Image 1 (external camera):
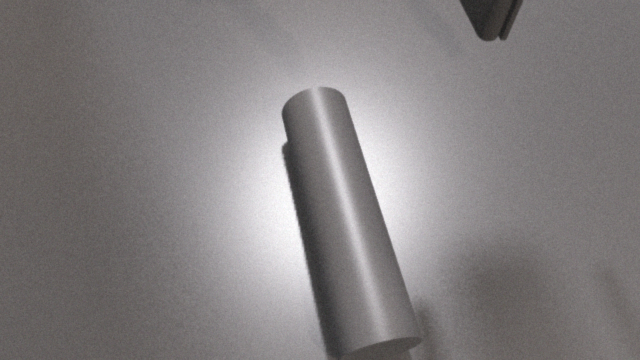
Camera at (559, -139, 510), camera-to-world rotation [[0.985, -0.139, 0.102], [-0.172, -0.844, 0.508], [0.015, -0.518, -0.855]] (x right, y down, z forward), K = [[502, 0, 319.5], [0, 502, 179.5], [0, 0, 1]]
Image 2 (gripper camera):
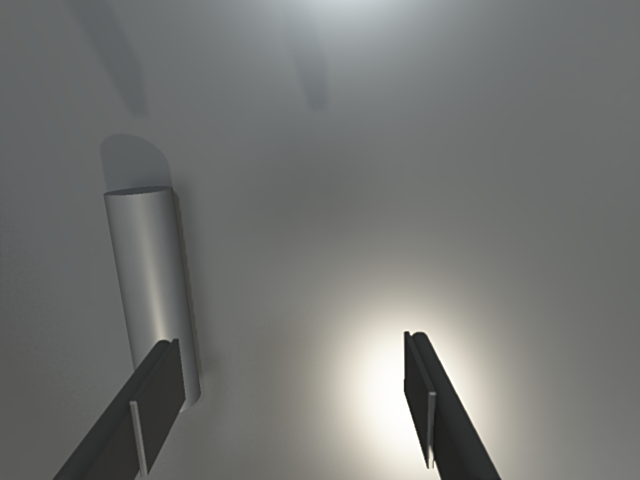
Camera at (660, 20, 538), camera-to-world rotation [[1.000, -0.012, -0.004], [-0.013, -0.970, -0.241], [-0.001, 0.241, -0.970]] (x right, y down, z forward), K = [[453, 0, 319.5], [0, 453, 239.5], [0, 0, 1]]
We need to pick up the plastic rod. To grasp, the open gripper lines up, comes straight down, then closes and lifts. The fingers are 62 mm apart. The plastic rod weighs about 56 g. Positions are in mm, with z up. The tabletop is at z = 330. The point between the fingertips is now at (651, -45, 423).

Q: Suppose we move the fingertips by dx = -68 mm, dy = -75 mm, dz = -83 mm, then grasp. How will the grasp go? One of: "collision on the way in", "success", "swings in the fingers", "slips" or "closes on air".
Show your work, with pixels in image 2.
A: Open fingertips: (109, 419) and (232, 415)
Their height above the table: 10 mm
Way in: clear.
Between the pads: nothing. They close 4 mm to the side of it.
Answer: closes on air
